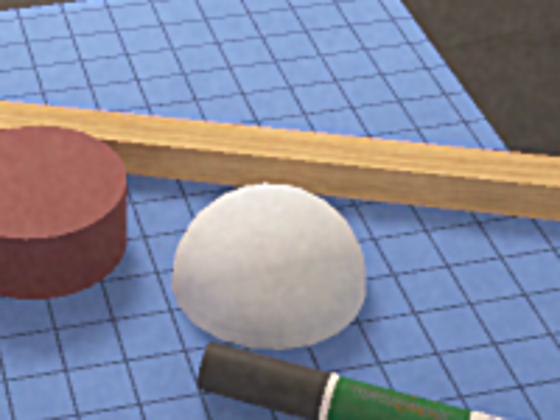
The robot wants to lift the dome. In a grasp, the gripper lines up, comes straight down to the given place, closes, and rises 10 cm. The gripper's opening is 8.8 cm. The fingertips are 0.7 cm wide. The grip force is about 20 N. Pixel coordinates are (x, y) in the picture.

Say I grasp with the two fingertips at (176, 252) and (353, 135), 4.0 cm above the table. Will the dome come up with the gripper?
No.
